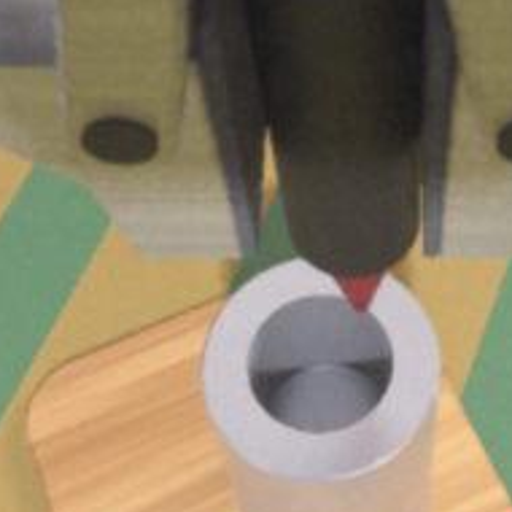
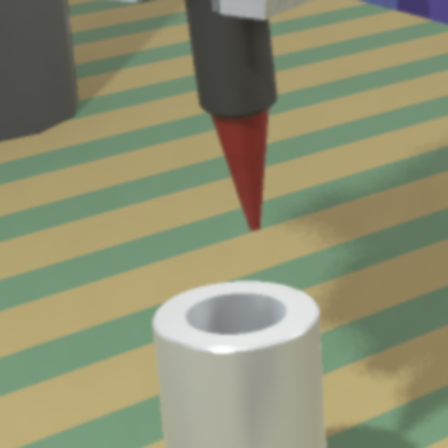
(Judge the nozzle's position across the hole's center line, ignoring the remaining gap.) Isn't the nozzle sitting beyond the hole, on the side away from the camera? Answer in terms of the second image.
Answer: No
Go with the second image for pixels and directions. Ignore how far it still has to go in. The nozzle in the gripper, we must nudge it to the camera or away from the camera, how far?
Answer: Away from the camera, 3 mm.
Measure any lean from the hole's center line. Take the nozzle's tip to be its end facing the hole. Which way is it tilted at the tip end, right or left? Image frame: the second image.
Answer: right
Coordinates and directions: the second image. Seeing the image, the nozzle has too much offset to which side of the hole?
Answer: The right
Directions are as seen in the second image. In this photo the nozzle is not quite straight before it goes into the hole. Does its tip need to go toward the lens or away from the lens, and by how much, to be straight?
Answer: Toward the lens, 4°
